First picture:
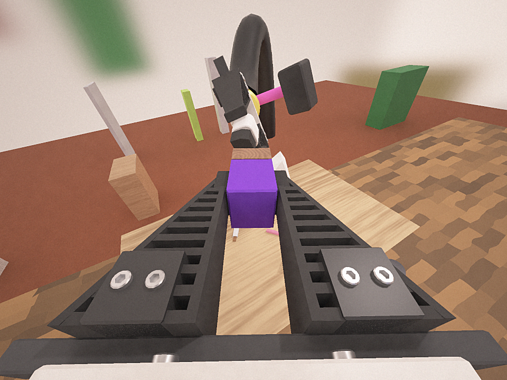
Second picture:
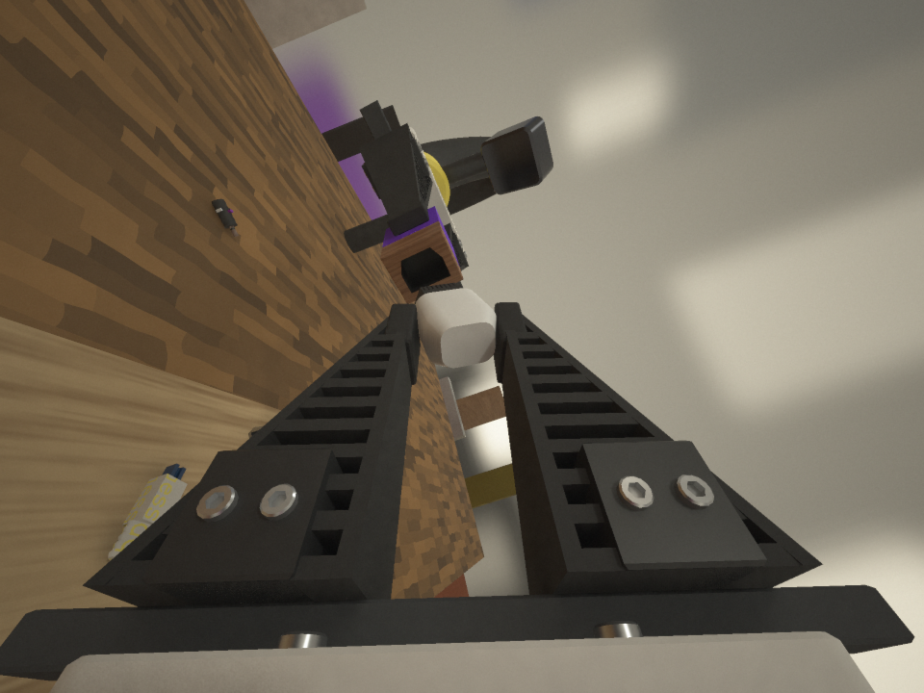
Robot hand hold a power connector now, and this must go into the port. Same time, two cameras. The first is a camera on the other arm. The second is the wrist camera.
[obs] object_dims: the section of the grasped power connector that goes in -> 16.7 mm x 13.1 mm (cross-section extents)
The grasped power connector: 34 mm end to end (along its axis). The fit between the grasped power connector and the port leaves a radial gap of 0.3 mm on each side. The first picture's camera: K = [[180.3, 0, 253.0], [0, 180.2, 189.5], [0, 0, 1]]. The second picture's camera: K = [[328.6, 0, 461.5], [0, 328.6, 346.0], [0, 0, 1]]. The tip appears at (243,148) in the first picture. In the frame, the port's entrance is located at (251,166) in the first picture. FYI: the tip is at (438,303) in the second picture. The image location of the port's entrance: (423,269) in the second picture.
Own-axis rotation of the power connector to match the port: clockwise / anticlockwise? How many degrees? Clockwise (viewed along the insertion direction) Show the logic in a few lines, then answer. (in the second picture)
Across its tip, its midline runs from (414,306) to (462,299)
Matched to the port, that would run from (417,314) to (460,291)
So it's rolled about 21° clockwise
So: 21° anticlockwise

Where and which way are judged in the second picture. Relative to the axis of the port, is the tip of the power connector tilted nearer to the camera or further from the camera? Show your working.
Tip at (438,303)
30 mm back along its center line: (464,339)
If it were straight, that would be at (447,355)
The difference has a component of 12.1 px nearer to the camera
At about 3.05 px/mm, that's 12.1 / 3.05 = 4.0 mm
Its back end leans asin(4.0 / 30) = 8° that way, so its tip points further from the camera
So: Further

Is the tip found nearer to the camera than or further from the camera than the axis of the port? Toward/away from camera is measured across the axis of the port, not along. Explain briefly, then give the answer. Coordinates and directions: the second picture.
The second picture: tip at (438,303), port at (423,269)
The first picture: tip at (243,148), port at (251,166)
Let g be the gap along the axis, d the offset away from the second picture's camera, and s the offset to the right in the second picture
s ≈ 4.0 mm
In the second picture it looks 11.4 mm out along the axis: 0.37 g + 0.93 d - 0.04 s = 11.4
In the first picture it looks 12.5 mm out along the axis: 0.53 g - 0.28 d + 0.8 s = 12.5
Solving: g = 19.9 mm, d = 4.5 mm
So: Further

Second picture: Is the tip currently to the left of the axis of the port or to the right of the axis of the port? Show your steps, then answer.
Tip at (438,303), port at (423,269)
Gap along the axis ≈ 20.0 mm
Pushed straight in, it lands at (435,279)
Its miss has a component of 10.5 px to the right
Scale that way ≈ 2.59 px/mm
Offset = 10.5 / 2.59 = 4.1 mm
So: Right

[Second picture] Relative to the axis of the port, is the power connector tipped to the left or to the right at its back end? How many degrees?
10° right

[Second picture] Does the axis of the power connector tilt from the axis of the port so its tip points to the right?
No
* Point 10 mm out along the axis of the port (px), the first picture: (251,158)
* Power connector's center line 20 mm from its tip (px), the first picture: (245,132)
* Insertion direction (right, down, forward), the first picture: [0.01, 0.63, -0.77]
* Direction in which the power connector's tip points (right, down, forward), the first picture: [-0.06, 0.77, -0.63]
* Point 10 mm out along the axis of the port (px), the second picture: (424,280)
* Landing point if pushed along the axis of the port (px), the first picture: (242,163)

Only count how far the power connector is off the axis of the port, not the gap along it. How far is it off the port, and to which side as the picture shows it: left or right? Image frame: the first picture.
5.6 mm to the left

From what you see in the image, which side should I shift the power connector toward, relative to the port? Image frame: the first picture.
The right

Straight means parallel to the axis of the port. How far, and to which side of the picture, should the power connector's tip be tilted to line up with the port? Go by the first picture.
3° to the right

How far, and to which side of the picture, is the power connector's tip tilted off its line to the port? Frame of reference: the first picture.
3° to the left
